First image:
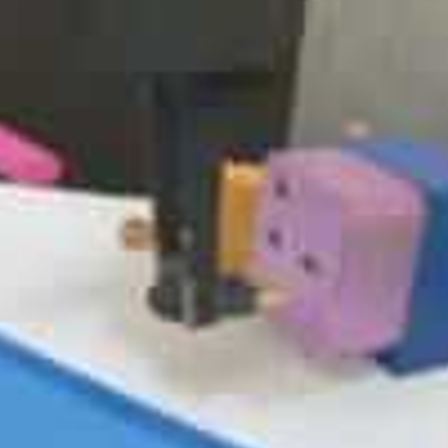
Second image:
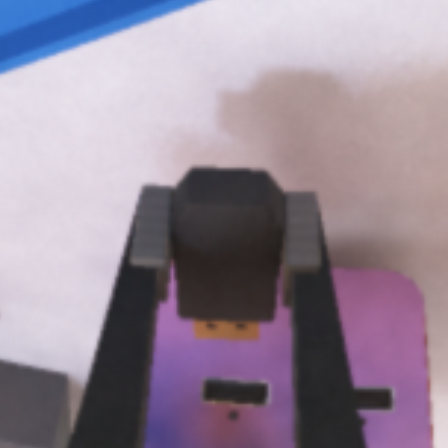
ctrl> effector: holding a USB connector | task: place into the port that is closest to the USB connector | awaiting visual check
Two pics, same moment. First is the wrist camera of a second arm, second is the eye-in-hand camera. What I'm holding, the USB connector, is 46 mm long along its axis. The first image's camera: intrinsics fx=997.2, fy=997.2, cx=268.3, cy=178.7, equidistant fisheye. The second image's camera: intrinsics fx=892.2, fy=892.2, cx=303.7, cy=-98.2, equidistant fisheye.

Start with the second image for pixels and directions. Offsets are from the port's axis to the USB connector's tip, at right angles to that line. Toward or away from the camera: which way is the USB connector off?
Away from the camera

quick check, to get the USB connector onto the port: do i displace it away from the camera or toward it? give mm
toward the camera, 7 mm

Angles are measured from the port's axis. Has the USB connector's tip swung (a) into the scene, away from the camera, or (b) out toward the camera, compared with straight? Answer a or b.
a

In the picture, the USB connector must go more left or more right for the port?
More right

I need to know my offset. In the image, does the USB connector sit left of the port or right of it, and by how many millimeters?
Left of it, 2 mm

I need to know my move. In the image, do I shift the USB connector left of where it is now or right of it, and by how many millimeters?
Right of it, 2 mm
